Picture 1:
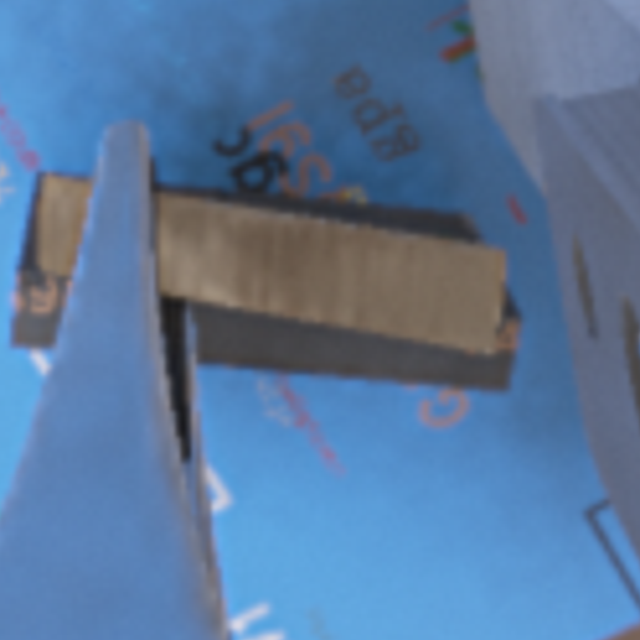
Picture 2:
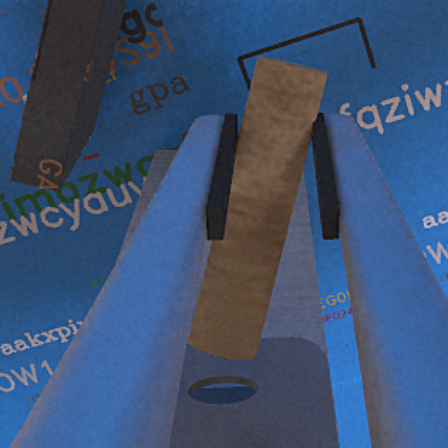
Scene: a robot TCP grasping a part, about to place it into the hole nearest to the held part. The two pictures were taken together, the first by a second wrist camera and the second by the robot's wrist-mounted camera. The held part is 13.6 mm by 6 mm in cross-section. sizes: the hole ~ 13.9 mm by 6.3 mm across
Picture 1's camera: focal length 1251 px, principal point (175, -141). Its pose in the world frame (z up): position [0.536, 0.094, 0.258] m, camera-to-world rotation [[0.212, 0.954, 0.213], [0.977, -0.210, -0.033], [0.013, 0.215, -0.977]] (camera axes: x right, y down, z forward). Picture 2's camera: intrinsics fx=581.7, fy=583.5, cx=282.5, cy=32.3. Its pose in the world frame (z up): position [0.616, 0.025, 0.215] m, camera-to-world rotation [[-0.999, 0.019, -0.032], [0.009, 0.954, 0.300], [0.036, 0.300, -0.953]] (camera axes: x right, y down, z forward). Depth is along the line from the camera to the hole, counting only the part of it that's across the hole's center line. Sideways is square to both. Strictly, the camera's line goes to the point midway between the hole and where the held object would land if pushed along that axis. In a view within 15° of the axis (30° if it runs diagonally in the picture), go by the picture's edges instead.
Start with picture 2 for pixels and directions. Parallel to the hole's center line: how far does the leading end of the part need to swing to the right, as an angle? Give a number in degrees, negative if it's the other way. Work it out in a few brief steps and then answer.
Leading end at (221, 349)
50 mm back along its center line: (284, 97)
If it were straight, that would be at (209, 110)
The difference has a component of 80.1 px to the right
At about 5.63 px/mm, that's 80.1 / 5.63 = 14.2 mm
Its back end leans asin(14.2 / 50) = 16° that way, so its leading end points to the left
Final answer: +16
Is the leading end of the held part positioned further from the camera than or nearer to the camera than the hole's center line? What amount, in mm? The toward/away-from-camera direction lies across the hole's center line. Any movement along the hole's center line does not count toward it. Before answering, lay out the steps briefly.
Picture 2: leading end at (221, 349), hole at (223, 389)
Picture 1: leading end at (500, 302), hole at (583, 286)
Let g be the gap along the axis, d the offset away from picture 2's camera, and s the offset to the right in picture 2
s ≈ 0.1 mm
In picture 2 it looks 6.7 mm out along the axis: 0.66 g + 0.75 d = 6.7
In picture 1 it looks 9.8 mm out along the axis: 0.98 g + 0.17 d - 0.09 s = 9.8
Solving: g = 10.0 mm, d = 0.1 mm
Final answer: 0.1 mm further
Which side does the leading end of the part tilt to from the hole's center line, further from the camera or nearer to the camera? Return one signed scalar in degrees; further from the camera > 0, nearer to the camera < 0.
-13
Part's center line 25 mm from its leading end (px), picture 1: (289, 265)
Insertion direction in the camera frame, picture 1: [0.98, -0.21, -0.03]
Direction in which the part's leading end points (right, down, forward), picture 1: [0.97, 0.10, -0.21]
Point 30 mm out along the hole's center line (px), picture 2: (216, 262)
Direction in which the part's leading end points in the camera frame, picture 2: [-0.24, 0.97, 0.04]
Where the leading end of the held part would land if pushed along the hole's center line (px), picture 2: (223, 389)
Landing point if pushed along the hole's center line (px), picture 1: (583, 285)
